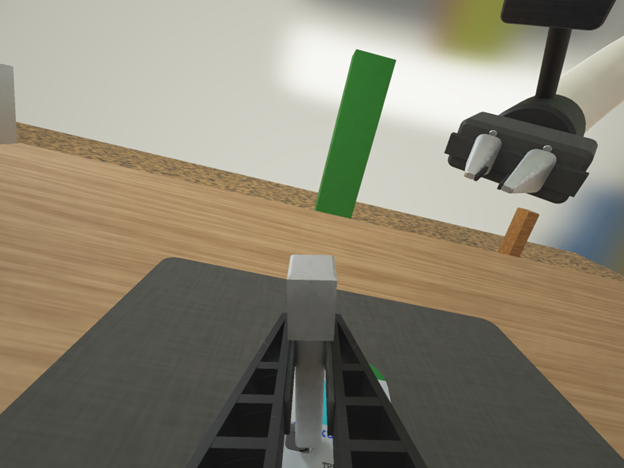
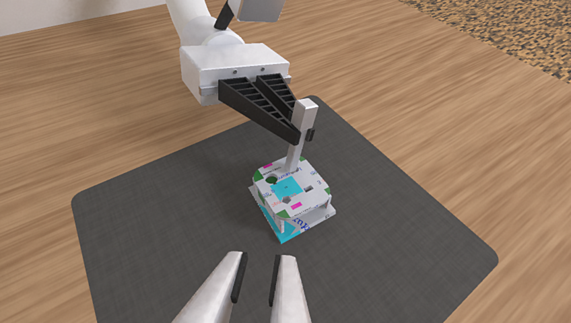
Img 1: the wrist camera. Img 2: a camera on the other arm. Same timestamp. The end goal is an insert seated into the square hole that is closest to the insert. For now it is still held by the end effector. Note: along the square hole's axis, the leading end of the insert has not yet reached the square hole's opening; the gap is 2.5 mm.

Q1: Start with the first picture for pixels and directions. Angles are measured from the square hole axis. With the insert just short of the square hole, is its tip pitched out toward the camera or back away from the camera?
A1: Back away from the camera
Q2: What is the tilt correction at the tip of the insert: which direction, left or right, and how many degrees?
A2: Left, 11°
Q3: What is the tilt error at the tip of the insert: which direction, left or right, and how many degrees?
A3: Right, 11°
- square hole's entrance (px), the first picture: (299, 437)
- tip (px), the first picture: (308, 434)
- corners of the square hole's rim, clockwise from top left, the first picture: (288, 421), (313, 427), (311, 453), (284, 447)
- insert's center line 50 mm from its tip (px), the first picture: (310, 333)
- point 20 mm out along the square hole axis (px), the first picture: (311, 402)
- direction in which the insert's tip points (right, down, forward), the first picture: [-0.02, 0.92, 0.38]
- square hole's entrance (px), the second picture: (292, 168)
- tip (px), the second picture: (290, 168)
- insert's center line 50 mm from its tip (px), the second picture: (300, 128)
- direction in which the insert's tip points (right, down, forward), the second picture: [-0.17, 0.73, 0.67]
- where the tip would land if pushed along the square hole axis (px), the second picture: (290, 169)
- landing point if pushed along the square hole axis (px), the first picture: (307, 438)
